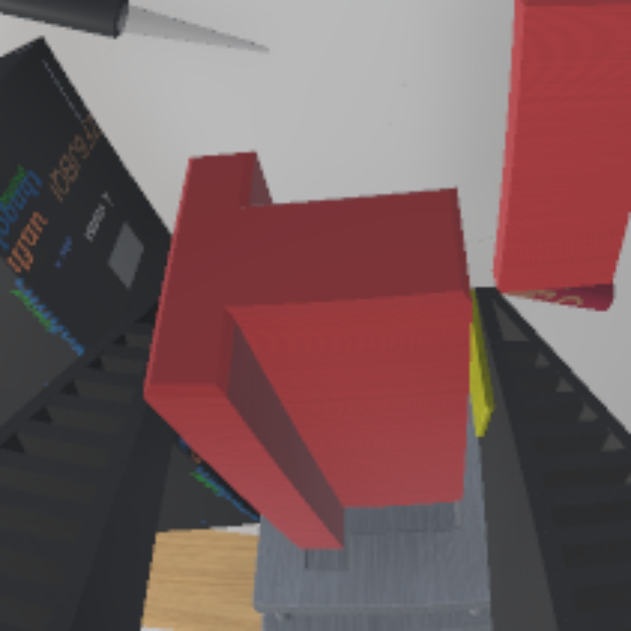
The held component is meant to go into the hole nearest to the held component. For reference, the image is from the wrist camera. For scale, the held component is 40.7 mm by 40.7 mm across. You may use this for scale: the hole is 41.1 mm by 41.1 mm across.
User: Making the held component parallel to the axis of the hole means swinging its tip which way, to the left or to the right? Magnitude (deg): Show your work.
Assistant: Tip at (380, 473)
50 mm back along its center line: (357, 402)
If it were straight, that would be at (383, 355)
The difference has a component of 23.9 px to the left
At about 5.03 px/mm, that's 23.9 / 5.03 = 4.8 mm
Its rear end leans asin(4.8 / 50) = 6° that way, so its tip points to the right
So: 6° left
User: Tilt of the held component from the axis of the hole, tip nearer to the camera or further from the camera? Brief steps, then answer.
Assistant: If it were straight, the held component would be seen about 29° from end-on
It's seen about 17° from end-on
Its rear end leans 29 - 17 = 12° nearer to the camera, so its tip points further from the camera
So: Further
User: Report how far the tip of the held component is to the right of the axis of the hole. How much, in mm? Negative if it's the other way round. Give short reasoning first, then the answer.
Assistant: Tip at (380, 473), hole at (383, 500)
Gap along the axis ≈ 14.9 mm
Pushed straight in, it lands at (380, 498)
Its miss has a component of 2.9 px to the left
Scale that way ≈ 3.65 px/mm
Offset = 2.9 / 3.65 = 0.8 mm
So: -0.8
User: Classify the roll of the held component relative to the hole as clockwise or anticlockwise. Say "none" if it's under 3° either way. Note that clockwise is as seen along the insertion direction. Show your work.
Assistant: Across its tip, its midline runs from (307, 475) to (455, 468)
Matched to the hole, that would run from (307, 476) to (455, 467)
So it's rolled about 1° clockwise
So: none
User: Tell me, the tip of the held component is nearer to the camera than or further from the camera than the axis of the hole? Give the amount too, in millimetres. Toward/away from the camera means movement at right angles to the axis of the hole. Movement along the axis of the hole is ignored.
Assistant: 0.7 mm further
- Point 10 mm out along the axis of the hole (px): (383, 484)
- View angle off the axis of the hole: 27°
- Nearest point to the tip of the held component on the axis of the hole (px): (383, 475)
